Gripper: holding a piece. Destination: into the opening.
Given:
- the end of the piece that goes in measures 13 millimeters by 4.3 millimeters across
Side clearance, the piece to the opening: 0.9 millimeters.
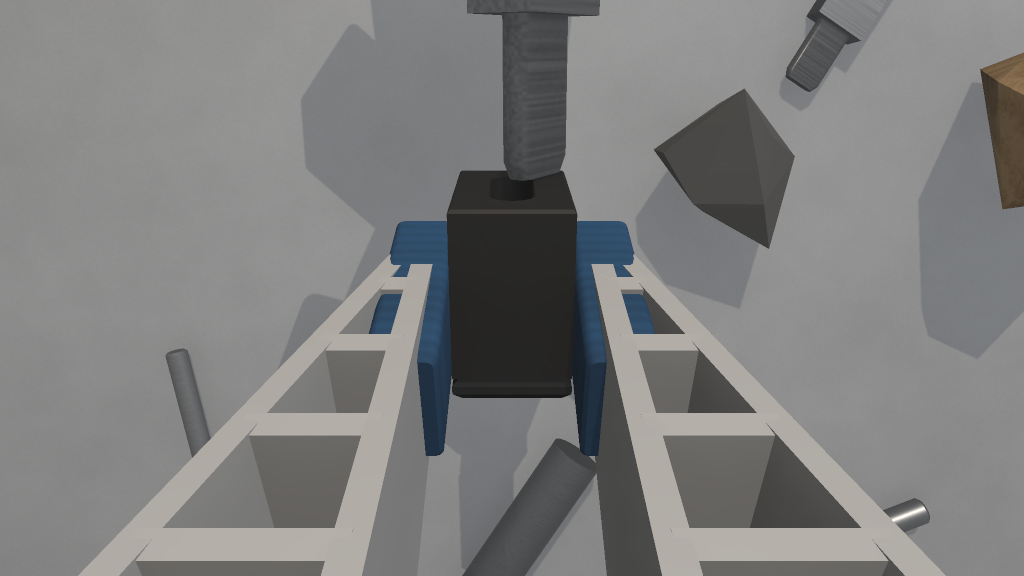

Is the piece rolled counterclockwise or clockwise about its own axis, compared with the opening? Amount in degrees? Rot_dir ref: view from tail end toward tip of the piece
Clockwise, 34°

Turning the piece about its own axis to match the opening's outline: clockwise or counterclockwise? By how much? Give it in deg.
Counterclockwise, 34°

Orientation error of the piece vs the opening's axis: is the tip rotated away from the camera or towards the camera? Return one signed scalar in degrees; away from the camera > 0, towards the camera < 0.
-2

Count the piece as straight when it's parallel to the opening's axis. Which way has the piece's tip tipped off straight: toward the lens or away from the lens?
Toward the lens, by 2°.

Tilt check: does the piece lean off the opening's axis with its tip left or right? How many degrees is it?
0°

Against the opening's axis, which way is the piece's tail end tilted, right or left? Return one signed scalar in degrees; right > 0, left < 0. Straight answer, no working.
0

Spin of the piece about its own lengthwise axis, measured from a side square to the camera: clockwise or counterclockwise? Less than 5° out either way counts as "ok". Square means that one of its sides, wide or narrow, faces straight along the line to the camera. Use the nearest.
Clockwise

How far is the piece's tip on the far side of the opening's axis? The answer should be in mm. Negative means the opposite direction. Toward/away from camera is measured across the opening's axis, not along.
7.0

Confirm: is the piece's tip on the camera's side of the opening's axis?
No

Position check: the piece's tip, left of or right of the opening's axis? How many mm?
Right, 3.3 mm

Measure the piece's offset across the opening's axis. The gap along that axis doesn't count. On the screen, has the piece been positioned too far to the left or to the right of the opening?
It has been positioned too far to the right.
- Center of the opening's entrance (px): (512,187)
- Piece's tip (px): (535,174)
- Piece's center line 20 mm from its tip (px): (536,28)
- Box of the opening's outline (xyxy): [488, 176, 535, 200]
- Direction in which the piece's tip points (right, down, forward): [0.00, 0.95, 0.31]
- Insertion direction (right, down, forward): [0.00, 0.94, 0.35]

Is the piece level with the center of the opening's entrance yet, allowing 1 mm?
Yes
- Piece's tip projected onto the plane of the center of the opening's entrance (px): (535,177)
